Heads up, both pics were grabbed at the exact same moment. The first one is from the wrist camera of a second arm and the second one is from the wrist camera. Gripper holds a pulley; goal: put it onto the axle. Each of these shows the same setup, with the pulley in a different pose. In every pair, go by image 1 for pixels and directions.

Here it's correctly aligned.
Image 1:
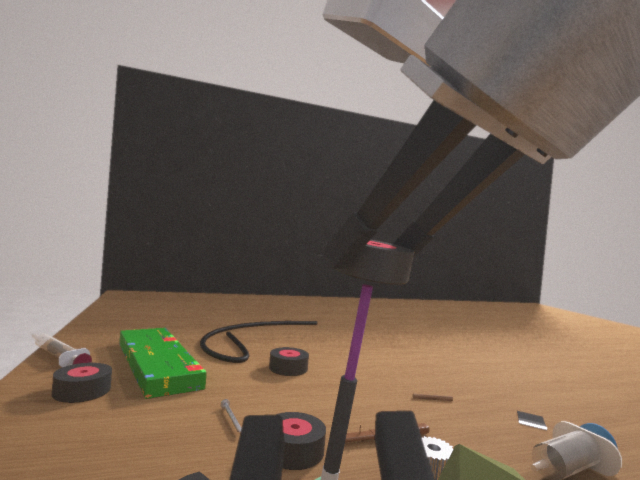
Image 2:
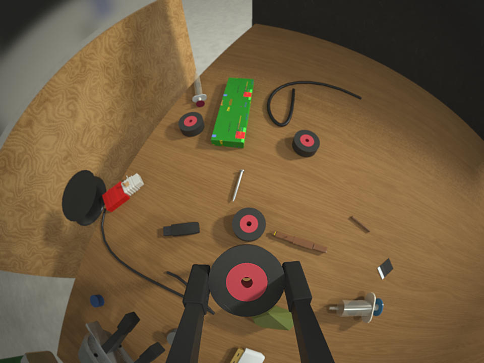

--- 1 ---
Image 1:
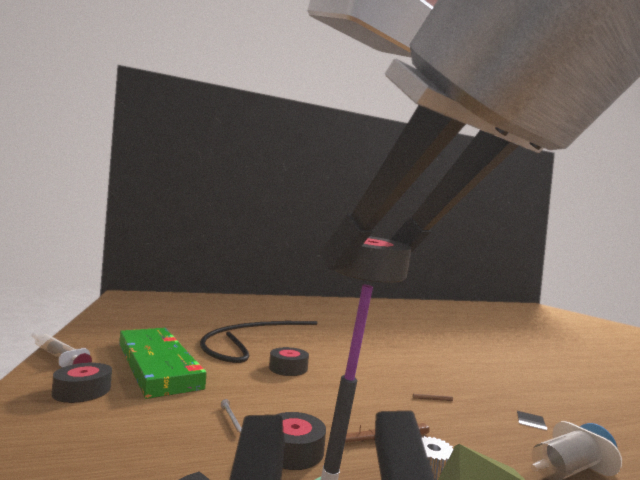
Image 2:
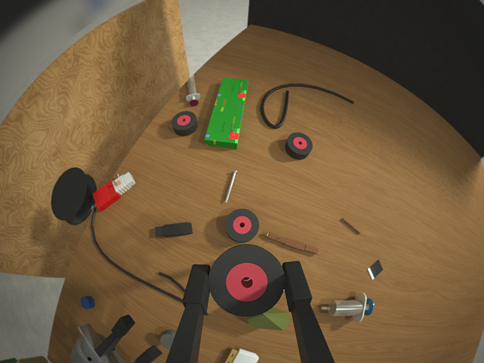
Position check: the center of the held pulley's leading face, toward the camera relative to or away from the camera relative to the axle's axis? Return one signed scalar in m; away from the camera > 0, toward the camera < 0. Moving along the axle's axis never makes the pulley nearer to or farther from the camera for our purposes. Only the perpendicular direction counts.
0.0009
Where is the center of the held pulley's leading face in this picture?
[368, 272]
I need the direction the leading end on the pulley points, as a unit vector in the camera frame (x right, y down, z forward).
[-0.13, 0.98, 0.16]

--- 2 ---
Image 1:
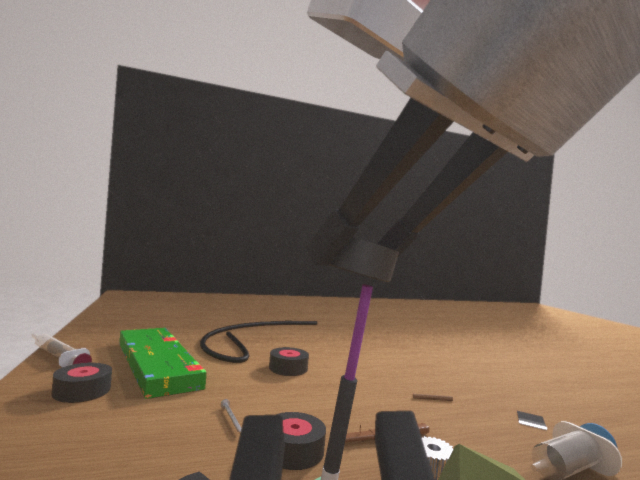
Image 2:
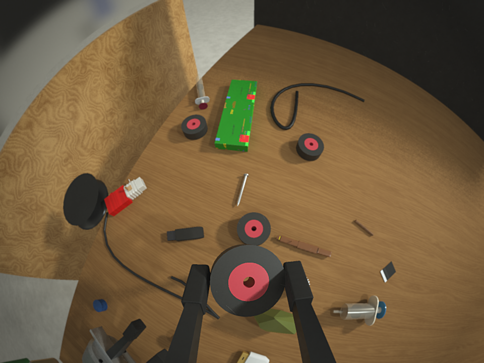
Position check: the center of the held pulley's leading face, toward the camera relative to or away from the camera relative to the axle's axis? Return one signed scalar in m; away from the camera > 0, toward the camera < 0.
-0.0018
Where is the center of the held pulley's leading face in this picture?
[353, 271]
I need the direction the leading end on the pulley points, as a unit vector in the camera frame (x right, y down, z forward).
[-0.29, 0.96, -0.01]

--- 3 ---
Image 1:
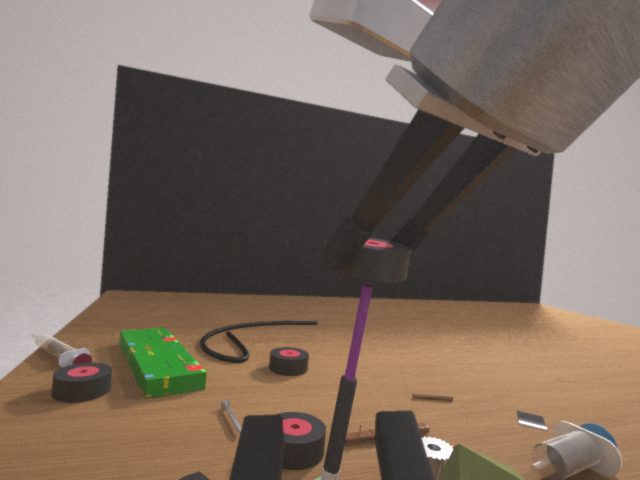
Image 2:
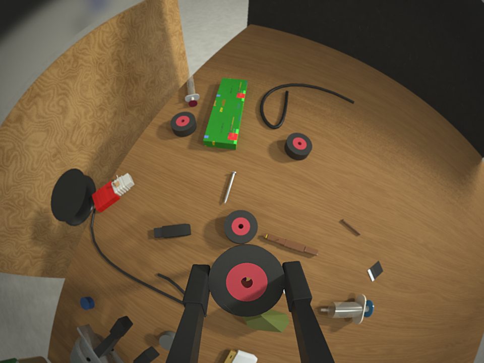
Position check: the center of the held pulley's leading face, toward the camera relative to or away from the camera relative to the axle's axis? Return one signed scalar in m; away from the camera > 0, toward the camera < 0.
0.0038
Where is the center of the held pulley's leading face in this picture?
[368, 272]
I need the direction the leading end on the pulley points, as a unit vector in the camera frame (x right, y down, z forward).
[-0.13, 0.98, 0.16]
